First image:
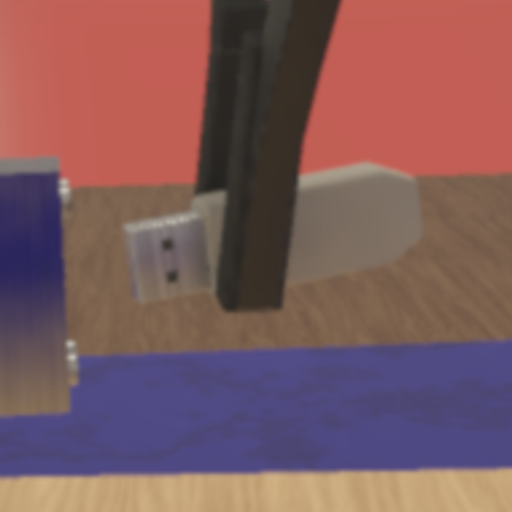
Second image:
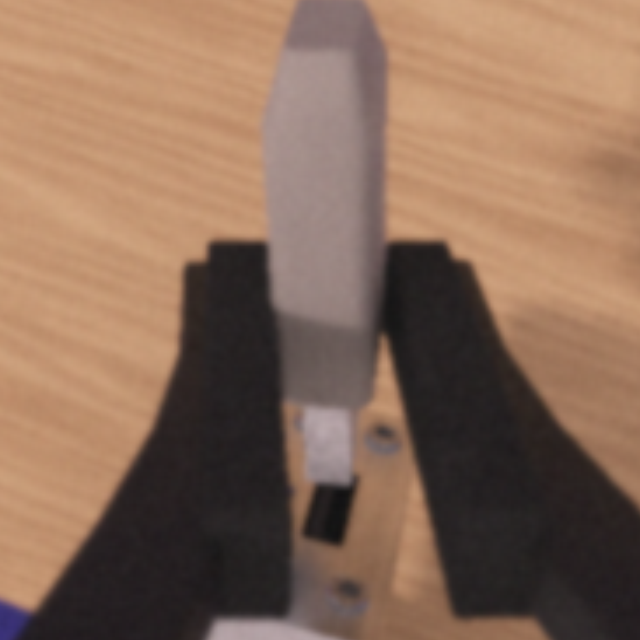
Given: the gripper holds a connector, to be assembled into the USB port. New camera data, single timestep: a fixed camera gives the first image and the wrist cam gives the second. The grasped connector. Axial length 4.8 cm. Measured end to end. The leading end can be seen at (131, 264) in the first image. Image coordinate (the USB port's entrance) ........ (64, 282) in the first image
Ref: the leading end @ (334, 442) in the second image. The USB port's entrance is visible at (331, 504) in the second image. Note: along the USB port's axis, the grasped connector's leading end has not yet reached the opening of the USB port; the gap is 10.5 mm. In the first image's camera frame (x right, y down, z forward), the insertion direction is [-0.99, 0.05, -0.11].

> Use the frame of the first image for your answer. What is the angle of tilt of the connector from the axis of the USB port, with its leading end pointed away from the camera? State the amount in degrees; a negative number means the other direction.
-9
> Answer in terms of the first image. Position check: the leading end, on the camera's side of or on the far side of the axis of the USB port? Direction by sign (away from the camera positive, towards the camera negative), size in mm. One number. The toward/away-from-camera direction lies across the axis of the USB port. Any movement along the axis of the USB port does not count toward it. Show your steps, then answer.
The first image: leading end at (131, 264), USB port at (64, 282)
The second image: leading end at (334, 442), USB port at (331, 504)
Let g be the gap along the axis, d the offset away from the first image's camera, and s the offset downward in the first image
s ≈ -2.2 mm
In the first image it looks 10.5 mm out along the axis: 1.0 g - 0.01 d = 10.5
In the second image it looks -1.2 mm across the axis (right is positive): -0.98 d + 0.21 s = -1.2
Solving: g = 10.5 mm, d = 0.8 mm
Final answer: 0.8
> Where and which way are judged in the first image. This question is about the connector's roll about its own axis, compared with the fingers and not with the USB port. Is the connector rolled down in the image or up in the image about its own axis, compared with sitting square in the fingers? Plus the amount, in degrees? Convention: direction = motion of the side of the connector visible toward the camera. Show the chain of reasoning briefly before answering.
Across its leading end, its midline runs from (125, 227) to (136, 301)
Square in the fingers, that would run from (127, 230) to (134, 298)
So it's rolled about 11° up in the image
Final answer: 11° up
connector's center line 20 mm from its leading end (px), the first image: (251, 239)
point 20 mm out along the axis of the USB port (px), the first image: (193, 276)
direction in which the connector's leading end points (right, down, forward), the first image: [-0.95, 0.20, -0.25]
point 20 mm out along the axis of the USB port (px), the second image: (366, 362)
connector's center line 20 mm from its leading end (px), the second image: (331, 293)
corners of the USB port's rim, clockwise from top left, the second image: (320, 464), (360, 475), (342, 548), (299, 536)
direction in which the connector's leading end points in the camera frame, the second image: [0.07, 0.78, 0.62]
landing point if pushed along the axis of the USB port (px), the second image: (317, 514)
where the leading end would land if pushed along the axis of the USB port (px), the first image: (63, 267)
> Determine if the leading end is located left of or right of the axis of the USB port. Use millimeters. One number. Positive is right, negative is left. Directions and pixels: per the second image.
-1.2
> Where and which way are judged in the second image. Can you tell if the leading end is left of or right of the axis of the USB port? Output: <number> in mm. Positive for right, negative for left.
-1.2
